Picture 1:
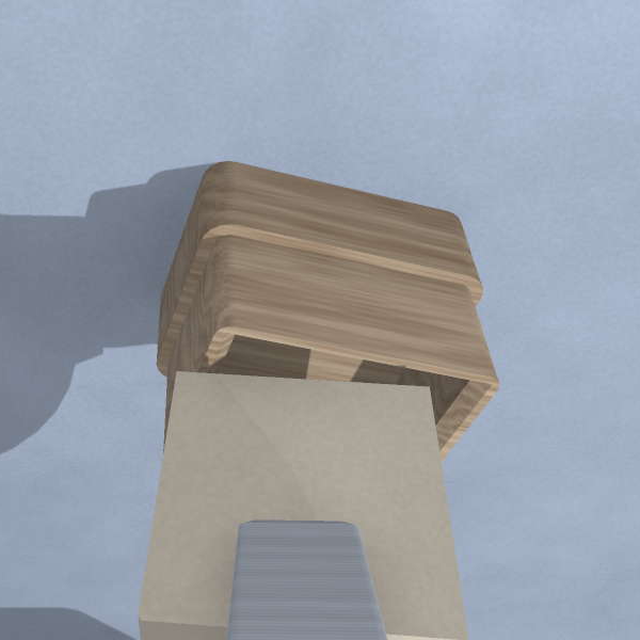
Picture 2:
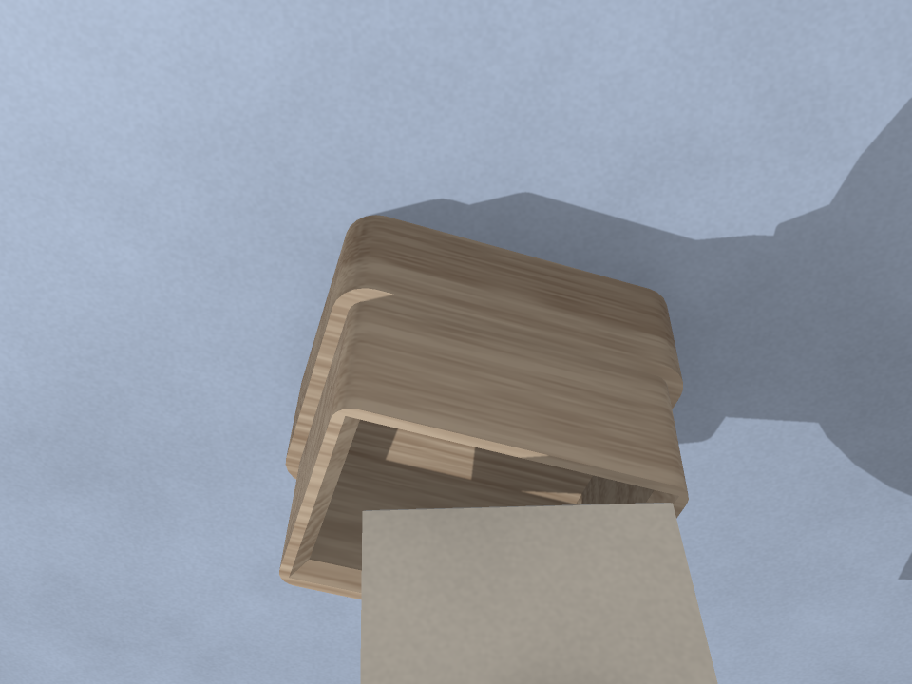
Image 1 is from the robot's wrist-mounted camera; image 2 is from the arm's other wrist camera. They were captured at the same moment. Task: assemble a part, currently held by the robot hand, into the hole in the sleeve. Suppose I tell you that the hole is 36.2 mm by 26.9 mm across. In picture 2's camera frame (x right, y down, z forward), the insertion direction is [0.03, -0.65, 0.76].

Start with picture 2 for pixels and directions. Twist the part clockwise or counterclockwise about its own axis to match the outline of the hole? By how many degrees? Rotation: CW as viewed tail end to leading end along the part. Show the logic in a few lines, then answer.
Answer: Across its leading end, its midline runs from (369, 572) to (650, 564)
Matched to the hole, that would run from (373, 549) to (639, 585)
So it's rolled about 16° counterclockwise
=> Clockwise, 16°

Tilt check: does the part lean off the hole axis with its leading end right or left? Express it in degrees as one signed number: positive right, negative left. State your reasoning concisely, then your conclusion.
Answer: Leading end at (510, 568)
10 mm back along its center line: (518, 643)
If it were straight, that would be at (512, 640)
The difference has a component of 6.8 px right
At about 8.78 px/mm, that's 6.8 / 8.78 = 0.8 mm
Its tail end leans asin(0.8 / 10) = 5° that way, so its leading end points left
=> -5

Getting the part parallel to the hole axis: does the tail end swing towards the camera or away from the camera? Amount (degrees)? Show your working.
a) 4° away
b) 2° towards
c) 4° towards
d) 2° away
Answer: Leading end at (510, 568)
10 mm back along its center line: (518, 643)
If it were straight, that would be at (512, 640)
The difference has a component of 3.5 px away from the camera
At about 5.02 px/mm, that's 3.5 / 5.02 = 0.7 mm
Its tail end leans asin(0.7 / 10) = 4° that way, so its leading end points towards the camera
=> c

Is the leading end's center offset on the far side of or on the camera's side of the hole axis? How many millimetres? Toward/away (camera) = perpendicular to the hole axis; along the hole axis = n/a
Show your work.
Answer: Picture 2: leading end at (510, 568), hole at (474, 538)
Picture 1: leading end at (296, 437), hole at (323, 423)
Let g be the gap along the axis, d the offset away from picture 2's camera, and s the offset to the right in picture 2
s ≈ 4.4 mm
In picture 2 it looks 3.4 mm out along the axis: 0.78 g + 0.63 d - 0.01 s = 3.4
In picture 1 it looks 1.6 mm out along the axis: 0.81 g - 0.59 d - 0.06 s = 1.6
Solving: g = 3.3 mm, d = 1.4 mm
=> Far side, 1.4 mm
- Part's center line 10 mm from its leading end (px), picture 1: (295, 494)
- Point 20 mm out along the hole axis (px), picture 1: (338, 546)
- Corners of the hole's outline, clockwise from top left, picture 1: (235, 344), (473, 390), (397, 489), (186, 454)
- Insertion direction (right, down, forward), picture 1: [0.00, -0.66, 0.76]
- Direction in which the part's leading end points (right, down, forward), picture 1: [0.08, -0.60, 0.79]
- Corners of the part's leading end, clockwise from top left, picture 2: (366, 510), (667, 502), (635, 618), (372, 626)
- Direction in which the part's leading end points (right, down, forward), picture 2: [-0.05, -0.70, 0.71]
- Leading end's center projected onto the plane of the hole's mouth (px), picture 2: (510, 546)
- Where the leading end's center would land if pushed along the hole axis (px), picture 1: (294, 418)
